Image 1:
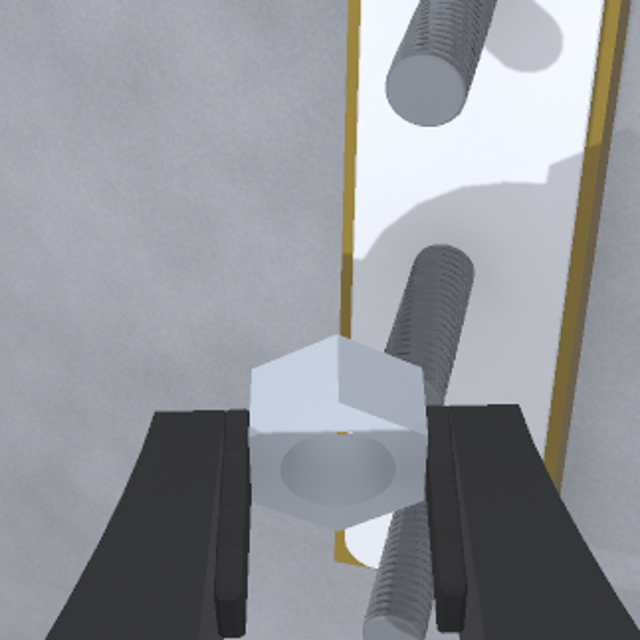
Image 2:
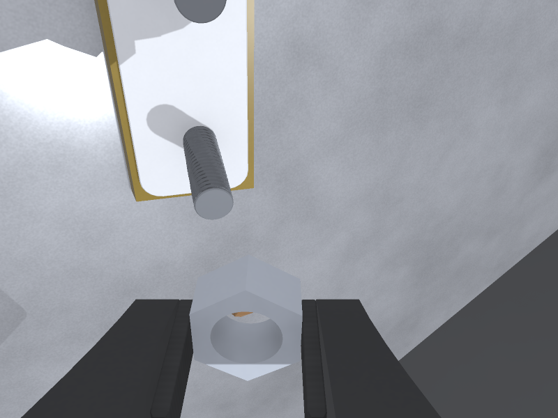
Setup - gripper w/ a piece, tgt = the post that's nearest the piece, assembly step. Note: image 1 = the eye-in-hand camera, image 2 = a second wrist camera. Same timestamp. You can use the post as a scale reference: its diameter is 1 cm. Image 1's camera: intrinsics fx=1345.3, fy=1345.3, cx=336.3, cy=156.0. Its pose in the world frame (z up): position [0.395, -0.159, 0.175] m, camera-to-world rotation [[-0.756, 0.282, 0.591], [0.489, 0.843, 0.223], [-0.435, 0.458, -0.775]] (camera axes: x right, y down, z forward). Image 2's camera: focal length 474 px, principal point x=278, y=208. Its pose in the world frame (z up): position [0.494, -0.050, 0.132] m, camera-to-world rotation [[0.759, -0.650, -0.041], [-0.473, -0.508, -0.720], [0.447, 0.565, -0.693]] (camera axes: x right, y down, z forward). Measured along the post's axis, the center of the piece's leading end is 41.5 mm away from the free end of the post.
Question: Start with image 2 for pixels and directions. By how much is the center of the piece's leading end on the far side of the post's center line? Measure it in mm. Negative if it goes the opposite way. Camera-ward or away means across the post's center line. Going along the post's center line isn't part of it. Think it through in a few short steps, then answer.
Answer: Image 2: leading end at x=249, y=299, post at x=214, y=205
Image 1: leading end at x=336, y=399, post at x=424, y=92
Let g be the gap along the axis, d the offset away from image 2's camera, and s the offset to the right in image 2
s ≈ 2.4 mm
In image 2 it looks 16.2 mm out along the axis: 0.62 g + 0.79 d - 0.01 s = 16.2
In image 1 it looks 30.6 mm out along the axis: 0.49 g - 0.8 d + 0.34 s = 30.6
Solving: g = 41.3 mm, d = -11.9 mm
=> -11.9

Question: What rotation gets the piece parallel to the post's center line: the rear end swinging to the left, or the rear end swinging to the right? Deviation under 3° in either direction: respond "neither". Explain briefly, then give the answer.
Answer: Leading end at x=249, y=299
10 mm back along its center line: x=245, y=346
If it were straight, that would be at x=262, y=350
The difference has a component of 15.4 px to the left
At about 6.95 px/mm, that's 15.4 / 6.95 = 2.2 mm
Its rear end leans asin(2.2 / 10) = 13° that way, so its leading end points to the right
=> right

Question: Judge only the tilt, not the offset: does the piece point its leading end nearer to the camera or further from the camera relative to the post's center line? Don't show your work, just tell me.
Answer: further

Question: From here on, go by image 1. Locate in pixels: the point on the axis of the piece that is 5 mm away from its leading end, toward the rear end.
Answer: x=337, y=440

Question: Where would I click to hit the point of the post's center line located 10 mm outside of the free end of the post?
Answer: x=409, y=133

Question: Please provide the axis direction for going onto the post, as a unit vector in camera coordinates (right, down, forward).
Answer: [0.23, -0.50, 0.84]

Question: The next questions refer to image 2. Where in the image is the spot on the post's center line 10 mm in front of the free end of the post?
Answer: x=220, y=231

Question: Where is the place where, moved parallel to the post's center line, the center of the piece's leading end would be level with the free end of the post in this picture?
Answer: x=214, y=163

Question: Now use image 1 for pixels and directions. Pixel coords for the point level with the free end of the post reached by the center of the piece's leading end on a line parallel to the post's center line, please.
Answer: x=414, y=178
